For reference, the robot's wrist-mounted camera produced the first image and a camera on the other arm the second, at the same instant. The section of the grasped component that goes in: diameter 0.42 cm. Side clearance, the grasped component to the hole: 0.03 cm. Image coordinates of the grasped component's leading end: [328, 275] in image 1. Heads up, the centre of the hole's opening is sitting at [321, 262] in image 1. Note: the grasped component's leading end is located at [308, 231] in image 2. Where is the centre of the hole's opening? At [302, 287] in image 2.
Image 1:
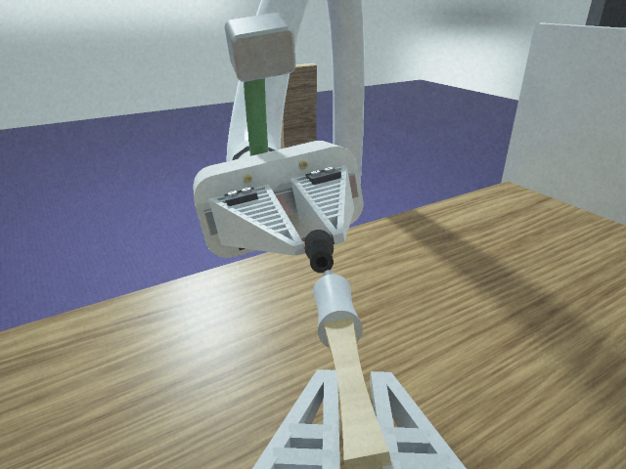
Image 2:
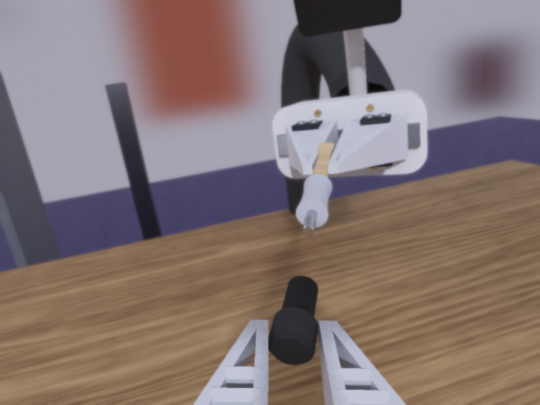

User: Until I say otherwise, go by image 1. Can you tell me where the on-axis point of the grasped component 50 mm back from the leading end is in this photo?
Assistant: [347, 363]

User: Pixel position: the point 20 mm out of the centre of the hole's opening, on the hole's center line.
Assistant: [325, 284]

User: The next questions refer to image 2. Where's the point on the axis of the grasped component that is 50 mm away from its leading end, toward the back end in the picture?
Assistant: [321, 172]

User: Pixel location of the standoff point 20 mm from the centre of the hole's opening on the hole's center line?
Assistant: [310, 249]

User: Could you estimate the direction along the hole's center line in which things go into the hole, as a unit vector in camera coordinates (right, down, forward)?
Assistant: [-0.21, 0.47, -0.86]

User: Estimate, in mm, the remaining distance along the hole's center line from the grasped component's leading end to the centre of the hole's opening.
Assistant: 23 mm

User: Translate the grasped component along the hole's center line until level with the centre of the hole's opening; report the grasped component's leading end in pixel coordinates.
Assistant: [298, 274]

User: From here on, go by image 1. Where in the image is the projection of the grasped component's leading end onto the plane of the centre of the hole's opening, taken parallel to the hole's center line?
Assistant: [323, 250]

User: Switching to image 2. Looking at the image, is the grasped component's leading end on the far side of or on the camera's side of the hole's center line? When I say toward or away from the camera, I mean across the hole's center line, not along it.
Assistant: Camera's side

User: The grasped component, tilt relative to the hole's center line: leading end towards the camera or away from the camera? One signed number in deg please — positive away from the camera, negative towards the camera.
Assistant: 0

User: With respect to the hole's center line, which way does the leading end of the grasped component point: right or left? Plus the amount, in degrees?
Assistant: 0°

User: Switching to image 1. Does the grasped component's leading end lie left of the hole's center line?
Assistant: No

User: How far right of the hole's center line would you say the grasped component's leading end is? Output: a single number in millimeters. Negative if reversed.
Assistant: 2
